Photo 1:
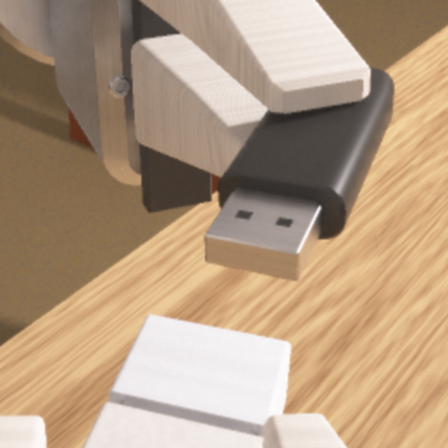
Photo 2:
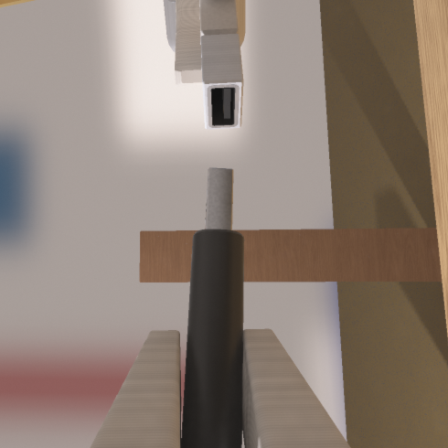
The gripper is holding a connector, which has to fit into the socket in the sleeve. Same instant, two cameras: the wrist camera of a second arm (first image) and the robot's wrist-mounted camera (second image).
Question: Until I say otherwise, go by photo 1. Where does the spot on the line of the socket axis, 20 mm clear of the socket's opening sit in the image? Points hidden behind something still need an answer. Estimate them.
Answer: [250, 257]
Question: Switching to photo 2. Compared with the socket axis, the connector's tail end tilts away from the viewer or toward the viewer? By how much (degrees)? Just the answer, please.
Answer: away, 7°
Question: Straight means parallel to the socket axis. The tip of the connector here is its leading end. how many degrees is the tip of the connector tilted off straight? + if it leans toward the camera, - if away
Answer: +7°
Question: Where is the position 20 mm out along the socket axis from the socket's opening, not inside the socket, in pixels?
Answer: [228, 192]
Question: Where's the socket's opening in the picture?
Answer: [223, 107]
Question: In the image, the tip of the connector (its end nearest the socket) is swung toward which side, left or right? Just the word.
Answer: right
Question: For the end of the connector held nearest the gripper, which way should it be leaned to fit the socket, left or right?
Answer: right
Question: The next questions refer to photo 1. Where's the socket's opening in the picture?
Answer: [216, 355]
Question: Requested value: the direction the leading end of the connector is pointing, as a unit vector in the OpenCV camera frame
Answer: [-0.43, 0.45, -0.78]
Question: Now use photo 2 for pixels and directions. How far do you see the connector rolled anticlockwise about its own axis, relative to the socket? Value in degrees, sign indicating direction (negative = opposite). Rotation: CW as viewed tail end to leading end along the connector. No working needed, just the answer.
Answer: -3
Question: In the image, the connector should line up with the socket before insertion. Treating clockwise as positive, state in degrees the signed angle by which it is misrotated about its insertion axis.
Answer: +3°
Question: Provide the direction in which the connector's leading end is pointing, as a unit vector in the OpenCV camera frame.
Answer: [0.06, -0.91, 0.42]
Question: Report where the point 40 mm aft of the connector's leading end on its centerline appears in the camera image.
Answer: [211, 420]
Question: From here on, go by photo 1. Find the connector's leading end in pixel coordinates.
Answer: [250, 258]
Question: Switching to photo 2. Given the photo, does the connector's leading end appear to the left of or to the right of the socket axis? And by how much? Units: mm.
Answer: left, 1.6 mm
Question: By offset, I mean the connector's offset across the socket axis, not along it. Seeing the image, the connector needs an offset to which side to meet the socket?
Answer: The right
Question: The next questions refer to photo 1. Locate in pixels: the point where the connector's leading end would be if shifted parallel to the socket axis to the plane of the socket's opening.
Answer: [219, 344]
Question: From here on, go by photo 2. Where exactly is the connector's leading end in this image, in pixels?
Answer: [219, 180]
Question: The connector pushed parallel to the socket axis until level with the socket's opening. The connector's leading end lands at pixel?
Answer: [215, 108]
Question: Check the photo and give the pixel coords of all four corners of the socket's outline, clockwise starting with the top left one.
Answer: [210, 88], [235, 86], [234, 124], [212, 125]
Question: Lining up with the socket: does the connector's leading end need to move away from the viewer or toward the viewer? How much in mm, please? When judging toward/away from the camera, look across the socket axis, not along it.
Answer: toward, 0.3 mm
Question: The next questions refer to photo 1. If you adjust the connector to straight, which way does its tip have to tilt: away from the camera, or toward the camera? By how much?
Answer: Toward the camera, 6 degrees
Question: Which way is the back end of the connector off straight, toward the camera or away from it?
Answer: Toward the camera, by 6°.
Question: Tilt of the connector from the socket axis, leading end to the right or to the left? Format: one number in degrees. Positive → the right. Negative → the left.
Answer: -6
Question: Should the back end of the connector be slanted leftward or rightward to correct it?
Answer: It should be slanted leftward.
